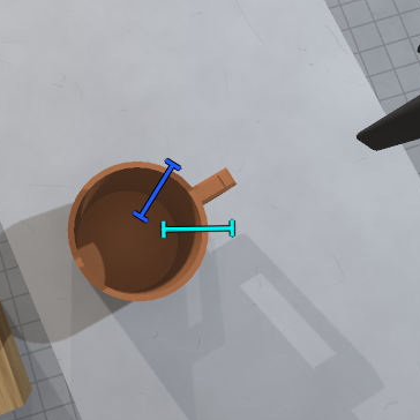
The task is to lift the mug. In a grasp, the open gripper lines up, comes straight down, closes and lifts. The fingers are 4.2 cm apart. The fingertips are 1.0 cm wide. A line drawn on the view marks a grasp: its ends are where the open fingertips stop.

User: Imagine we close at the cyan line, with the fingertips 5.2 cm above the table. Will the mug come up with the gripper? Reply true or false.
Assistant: true
